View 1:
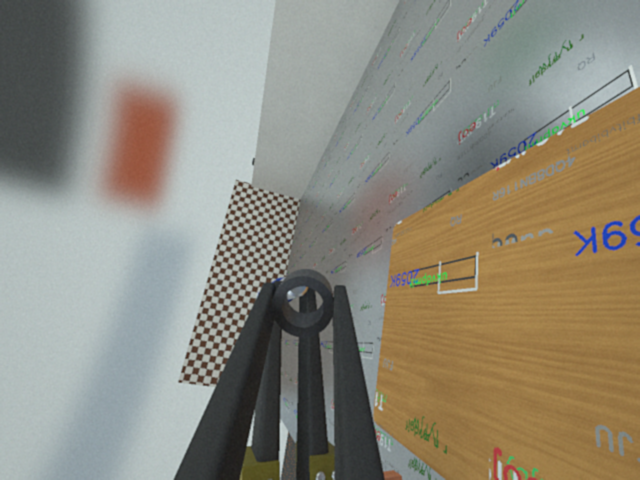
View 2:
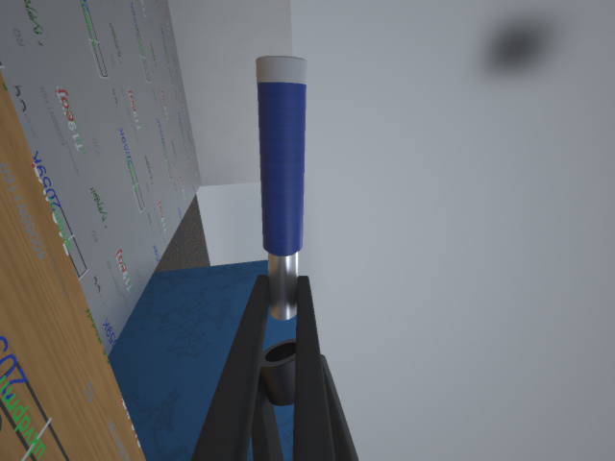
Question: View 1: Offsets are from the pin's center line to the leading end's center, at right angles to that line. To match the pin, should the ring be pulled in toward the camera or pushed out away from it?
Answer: Pushed out
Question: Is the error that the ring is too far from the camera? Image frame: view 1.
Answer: No
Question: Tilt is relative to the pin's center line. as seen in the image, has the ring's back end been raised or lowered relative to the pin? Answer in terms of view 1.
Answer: it's been lowered.
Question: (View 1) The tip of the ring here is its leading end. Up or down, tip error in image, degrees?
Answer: Up 11.3°
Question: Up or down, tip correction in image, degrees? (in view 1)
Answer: Down 11.3°
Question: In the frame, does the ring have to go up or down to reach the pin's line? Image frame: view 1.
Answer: It has to go up in the frame.
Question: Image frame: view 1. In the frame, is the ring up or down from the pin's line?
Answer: It's down from the line in the frame.
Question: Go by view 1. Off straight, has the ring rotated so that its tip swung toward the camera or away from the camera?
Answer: Away from the camera
